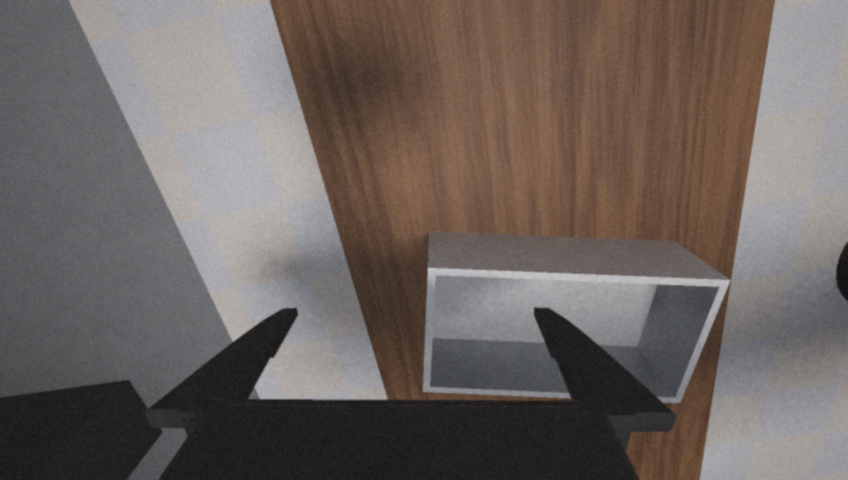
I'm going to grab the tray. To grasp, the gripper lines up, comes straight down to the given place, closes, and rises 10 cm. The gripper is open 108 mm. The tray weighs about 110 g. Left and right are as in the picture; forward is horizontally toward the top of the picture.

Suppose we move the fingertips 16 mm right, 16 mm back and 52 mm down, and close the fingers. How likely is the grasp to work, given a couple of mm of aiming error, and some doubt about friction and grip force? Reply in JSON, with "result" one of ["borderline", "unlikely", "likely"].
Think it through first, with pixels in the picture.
Open fingertips: (355, 284) and (536, 283)
Their height above the table: 21 mm
Way in: clear.
The fingers overlap it by 27 mm from their tips.
Width at the pads: 4 mm
Once gripped, the pads press on it head-on.
Weight: about 110 g
Center of mass: (548, 309), 76 mm horizontally from the middle of where it's gripped
The pads can hold that.
Answer: {"result": "likely"}
